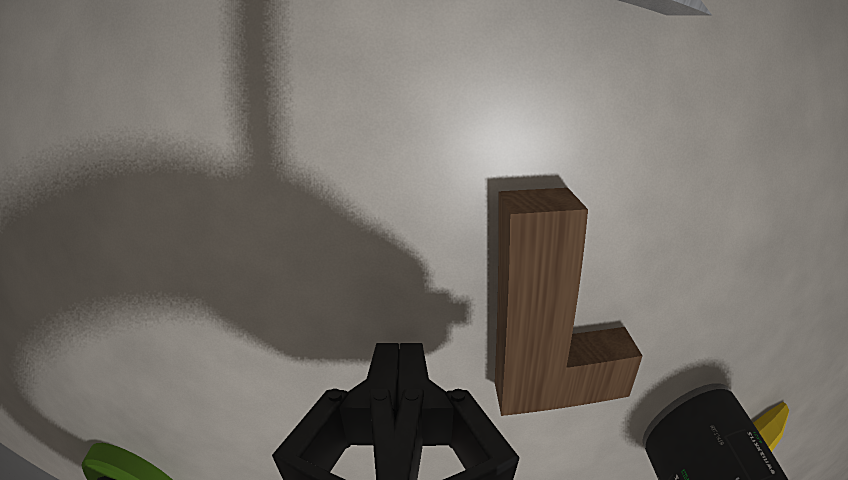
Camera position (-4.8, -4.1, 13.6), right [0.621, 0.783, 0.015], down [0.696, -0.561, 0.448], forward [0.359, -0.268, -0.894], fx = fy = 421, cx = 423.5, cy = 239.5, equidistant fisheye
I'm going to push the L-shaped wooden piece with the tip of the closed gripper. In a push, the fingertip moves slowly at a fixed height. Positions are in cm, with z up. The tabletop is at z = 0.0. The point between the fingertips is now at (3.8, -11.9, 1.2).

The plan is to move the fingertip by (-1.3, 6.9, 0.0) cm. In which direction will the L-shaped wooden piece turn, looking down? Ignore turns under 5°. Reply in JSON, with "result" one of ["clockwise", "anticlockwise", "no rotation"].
{"result": "clockwise"}
